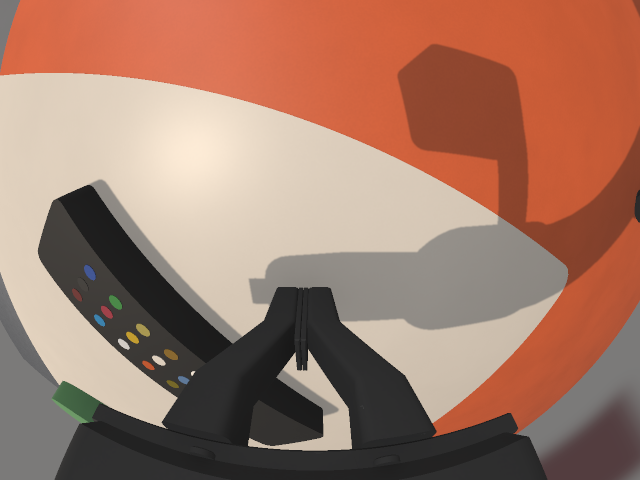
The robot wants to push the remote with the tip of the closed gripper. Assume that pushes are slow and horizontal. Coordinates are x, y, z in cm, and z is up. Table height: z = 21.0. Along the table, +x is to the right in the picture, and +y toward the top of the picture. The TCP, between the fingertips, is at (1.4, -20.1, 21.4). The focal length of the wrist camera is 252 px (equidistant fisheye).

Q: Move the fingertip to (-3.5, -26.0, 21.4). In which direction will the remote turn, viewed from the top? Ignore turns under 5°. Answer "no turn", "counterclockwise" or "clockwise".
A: clockwise
